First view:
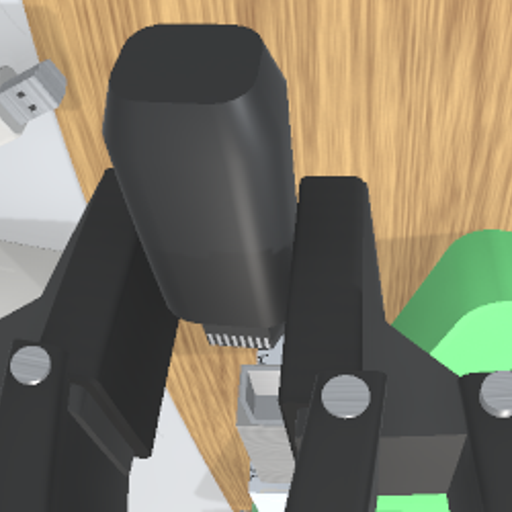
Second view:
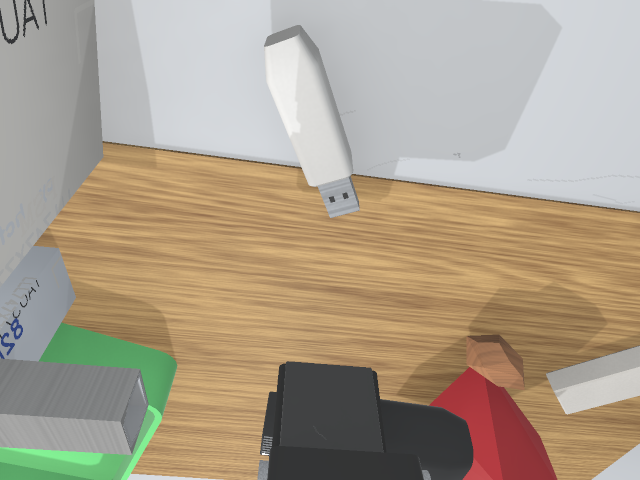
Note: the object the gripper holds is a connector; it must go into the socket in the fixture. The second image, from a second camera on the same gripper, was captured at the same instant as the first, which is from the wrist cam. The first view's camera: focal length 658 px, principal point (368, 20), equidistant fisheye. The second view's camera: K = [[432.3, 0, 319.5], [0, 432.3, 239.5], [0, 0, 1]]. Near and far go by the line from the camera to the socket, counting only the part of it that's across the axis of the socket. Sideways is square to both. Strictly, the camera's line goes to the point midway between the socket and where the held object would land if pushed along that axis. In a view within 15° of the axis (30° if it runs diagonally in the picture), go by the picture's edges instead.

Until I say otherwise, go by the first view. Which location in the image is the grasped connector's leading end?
(244, 318)

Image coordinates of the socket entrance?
(282, 395)

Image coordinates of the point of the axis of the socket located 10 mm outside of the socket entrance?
(276, 372)

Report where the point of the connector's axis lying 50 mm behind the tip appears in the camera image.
(187, 63)

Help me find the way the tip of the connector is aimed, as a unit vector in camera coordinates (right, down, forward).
[-0.02, 0.82, 0.58]

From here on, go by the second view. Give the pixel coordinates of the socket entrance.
(136, 412)

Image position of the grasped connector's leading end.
(264, 424)

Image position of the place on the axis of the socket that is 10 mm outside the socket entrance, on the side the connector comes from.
(176, 414)

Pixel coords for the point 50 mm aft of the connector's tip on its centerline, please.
(459, 450)

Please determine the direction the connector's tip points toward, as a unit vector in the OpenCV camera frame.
[-0.99, -0.15, -0.04]

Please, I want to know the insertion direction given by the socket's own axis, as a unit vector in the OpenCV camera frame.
[-0.99, -0.10, -0.08]

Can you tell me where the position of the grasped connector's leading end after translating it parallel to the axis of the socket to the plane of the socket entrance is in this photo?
(131, 416)

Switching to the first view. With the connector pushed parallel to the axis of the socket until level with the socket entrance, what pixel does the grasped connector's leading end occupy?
(269, 405)

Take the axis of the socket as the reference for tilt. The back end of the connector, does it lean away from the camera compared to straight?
No

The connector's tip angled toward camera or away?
away

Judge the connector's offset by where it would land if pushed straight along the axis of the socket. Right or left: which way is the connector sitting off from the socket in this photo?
left

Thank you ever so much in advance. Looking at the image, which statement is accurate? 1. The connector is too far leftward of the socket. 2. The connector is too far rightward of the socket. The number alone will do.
1

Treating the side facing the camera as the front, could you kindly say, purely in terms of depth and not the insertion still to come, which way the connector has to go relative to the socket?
Toward the back

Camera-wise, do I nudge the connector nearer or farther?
farther

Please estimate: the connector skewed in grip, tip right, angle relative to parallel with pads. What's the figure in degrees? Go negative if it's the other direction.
-1

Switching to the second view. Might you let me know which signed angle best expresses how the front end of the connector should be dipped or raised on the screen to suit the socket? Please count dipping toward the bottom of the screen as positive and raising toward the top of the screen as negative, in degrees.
+3°

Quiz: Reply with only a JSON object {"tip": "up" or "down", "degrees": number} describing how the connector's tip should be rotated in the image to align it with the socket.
{"tip": "down", "degrees": 3}
